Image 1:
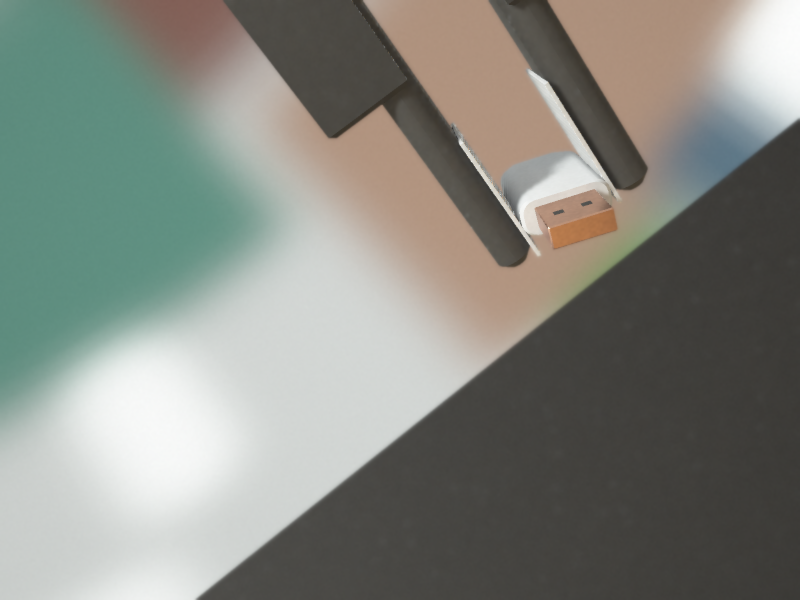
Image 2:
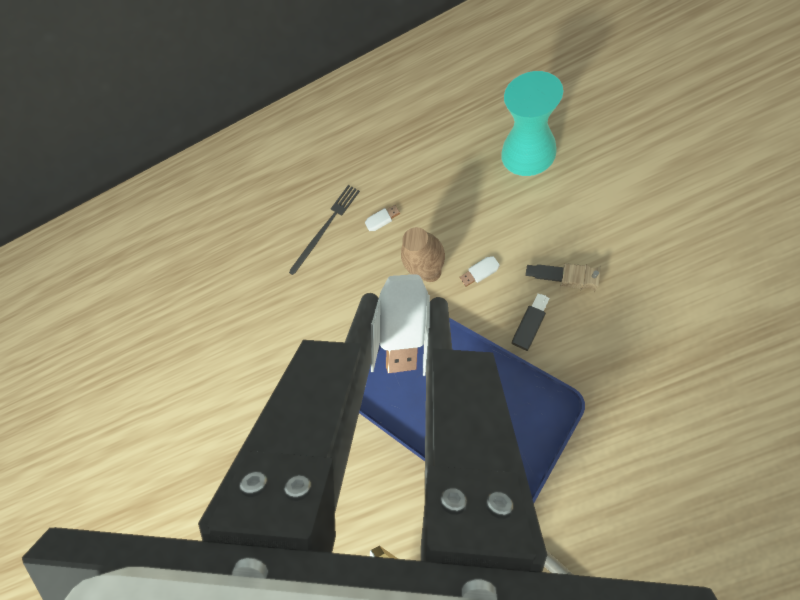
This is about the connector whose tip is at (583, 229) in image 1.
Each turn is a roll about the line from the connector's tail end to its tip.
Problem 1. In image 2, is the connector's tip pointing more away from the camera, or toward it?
away
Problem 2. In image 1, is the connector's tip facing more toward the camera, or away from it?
toward
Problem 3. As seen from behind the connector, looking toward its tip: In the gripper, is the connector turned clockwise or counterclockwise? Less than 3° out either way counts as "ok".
counterclockwise
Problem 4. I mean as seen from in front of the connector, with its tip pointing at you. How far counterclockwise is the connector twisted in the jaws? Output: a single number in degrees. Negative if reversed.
-18
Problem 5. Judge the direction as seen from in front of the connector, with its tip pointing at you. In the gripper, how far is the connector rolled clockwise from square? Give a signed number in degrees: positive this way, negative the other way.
18
